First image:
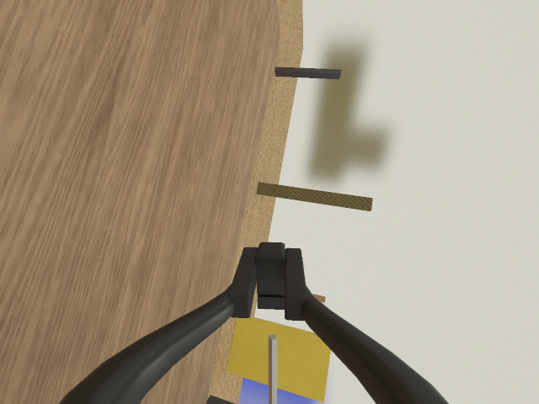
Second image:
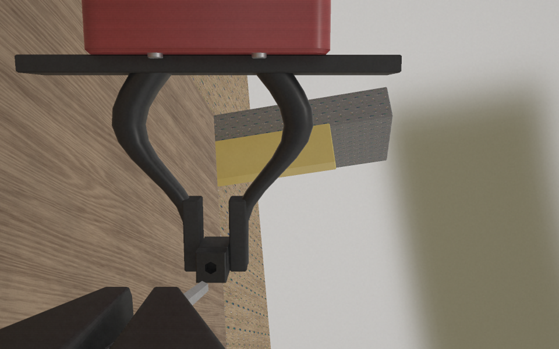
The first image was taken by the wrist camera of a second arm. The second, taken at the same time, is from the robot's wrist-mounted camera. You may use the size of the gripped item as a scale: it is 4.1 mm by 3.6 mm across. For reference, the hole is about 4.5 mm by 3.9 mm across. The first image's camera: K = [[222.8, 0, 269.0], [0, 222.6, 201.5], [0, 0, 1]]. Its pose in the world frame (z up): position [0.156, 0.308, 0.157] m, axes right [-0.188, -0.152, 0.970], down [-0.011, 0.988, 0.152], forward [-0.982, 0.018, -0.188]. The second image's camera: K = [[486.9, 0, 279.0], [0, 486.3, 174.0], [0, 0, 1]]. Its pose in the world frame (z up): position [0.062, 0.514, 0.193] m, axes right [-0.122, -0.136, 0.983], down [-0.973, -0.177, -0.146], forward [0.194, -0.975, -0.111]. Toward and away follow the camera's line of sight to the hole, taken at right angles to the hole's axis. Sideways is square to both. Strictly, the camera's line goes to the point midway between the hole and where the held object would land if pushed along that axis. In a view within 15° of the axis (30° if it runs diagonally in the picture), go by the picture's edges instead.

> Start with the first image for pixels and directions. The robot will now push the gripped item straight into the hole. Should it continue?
No. Swing the gripped item's tail end 13° away from the camera, pivoting on its tip. Twist it 5° clockwise, as seen from its tail end. Then guide it straight in.
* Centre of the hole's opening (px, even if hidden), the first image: (271,299)
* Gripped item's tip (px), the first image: (272,336)
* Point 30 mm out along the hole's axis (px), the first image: (272,355)
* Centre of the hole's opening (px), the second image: (210,267)
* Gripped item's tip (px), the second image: (202,287)
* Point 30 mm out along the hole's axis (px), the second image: (196,300)
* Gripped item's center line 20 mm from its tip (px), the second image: (192,296)
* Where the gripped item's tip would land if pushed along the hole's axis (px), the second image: (211,268)
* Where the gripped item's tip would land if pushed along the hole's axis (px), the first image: (272,299)
